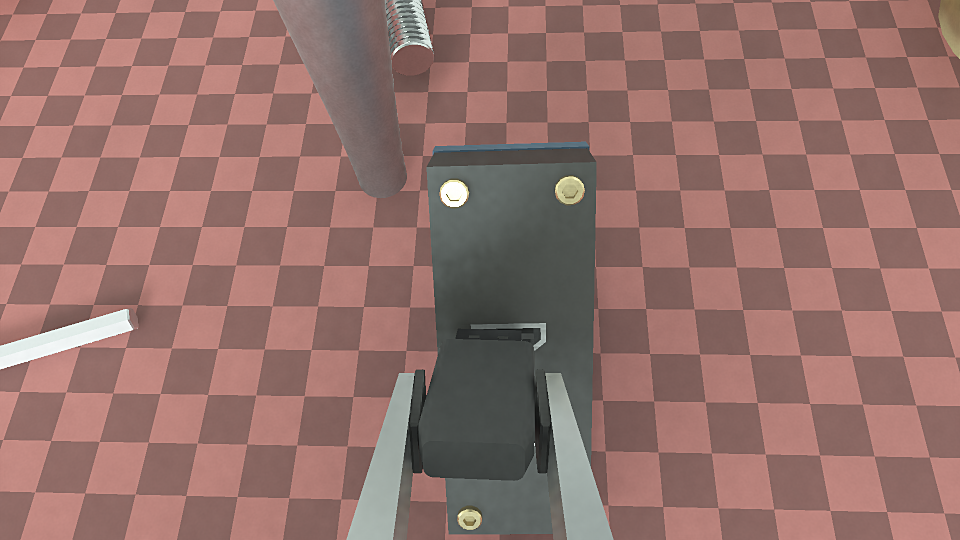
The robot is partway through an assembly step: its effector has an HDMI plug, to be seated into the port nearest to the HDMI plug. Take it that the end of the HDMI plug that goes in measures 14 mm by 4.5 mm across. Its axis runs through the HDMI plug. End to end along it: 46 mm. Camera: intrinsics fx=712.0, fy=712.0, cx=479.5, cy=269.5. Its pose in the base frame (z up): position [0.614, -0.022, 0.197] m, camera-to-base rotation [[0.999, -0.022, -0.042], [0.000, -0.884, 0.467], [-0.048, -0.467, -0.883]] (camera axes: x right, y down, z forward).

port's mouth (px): [508, 338]
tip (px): [489, 338]
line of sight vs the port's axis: 24.6°
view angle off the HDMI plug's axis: 24.9°
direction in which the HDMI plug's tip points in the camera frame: [0.07, -0.33, 0.94]
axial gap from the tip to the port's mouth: 0.4 mm
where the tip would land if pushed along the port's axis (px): [489, 337]
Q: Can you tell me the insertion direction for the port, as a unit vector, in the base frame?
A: [0.00, 0.73, -0.68]
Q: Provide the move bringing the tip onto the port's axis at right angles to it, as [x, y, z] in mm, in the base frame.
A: [4.2, -0.1, -0.2]
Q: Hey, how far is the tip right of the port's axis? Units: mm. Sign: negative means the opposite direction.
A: -4.2
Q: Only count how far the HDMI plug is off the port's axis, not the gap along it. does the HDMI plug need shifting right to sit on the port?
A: yes
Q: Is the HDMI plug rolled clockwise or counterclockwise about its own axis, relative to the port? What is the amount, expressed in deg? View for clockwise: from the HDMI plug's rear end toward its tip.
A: 2.0° clockwise
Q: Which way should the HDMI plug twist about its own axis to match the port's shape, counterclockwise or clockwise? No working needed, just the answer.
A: counterclockwise
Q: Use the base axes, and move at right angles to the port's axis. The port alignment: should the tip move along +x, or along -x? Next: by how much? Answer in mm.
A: 4.2 mm +x
